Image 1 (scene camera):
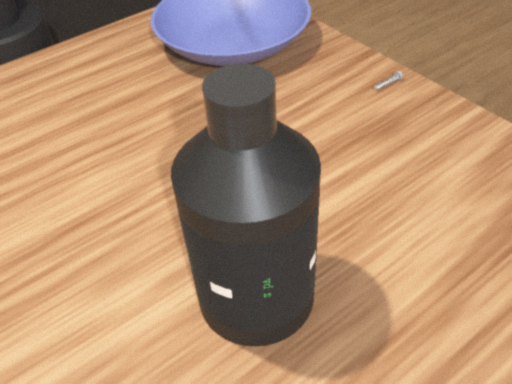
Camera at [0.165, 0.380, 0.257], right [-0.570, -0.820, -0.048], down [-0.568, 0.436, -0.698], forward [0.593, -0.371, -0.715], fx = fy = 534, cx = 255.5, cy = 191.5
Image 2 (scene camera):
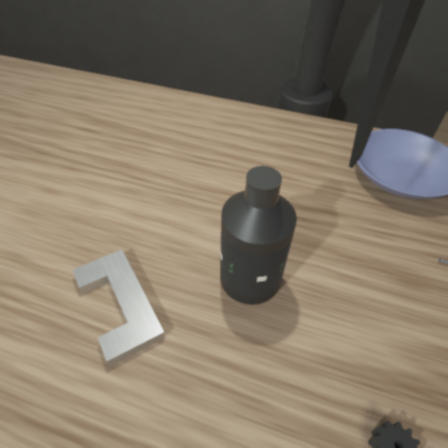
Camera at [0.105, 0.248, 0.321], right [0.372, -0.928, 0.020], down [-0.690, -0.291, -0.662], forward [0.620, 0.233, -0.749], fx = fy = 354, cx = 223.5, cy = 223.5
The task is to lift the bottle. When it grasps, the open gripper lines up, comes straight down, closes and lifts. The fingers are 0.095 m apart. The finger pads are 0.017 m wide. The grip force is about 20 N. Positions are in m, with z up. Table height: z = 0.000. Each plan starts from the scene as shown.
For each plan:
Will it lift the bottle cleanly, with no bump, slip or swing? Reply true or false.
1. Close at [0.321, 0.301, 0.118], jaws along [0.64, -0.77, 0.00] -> true
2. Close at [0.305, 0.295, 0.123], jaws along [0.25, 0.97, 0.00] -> true
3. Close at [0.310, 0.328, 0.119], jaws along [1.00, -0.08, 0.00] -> false
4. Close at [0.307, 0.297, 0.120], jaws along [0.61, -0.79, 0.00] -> true
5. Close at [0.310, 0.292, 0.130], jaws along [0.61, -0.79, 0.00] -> true
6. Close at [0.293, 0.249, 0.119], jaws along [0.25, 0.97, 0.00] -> false
